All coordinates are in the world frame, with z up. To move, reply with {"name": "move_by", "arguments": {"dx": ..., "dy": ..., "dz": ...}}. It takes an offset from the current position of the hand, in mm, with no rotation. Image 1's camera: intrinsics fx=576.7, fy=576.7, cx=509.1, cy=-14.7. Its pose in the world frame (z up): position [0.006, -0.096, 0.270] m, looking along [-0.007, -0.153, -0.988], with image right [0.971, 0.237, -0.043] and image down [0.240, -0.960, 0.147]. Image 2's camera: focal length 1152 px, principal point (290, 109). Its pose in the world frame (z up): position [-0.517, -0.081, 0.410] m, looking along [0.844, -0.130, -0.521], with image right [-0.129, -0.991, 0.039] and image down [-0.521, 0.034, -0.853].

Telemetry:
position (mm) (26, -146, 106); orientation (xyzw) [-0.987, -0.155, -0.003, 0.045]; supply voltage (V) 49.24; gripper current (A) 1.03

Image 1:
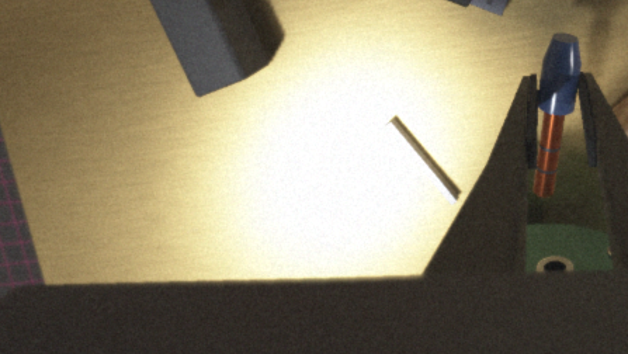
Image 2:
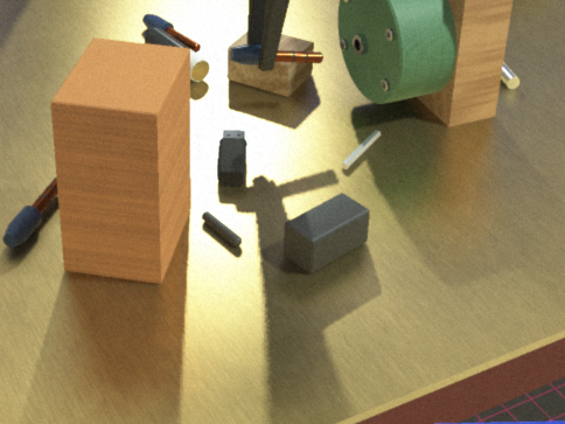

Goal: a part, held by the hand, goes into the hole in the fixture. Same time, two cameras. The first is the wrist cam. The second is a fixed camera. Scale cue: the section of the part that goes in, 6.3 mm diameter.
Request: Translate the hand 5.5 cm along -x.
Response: {"name": "move_by", "arguments": {"dx": -55, "dy": 0, "dz": 0}}
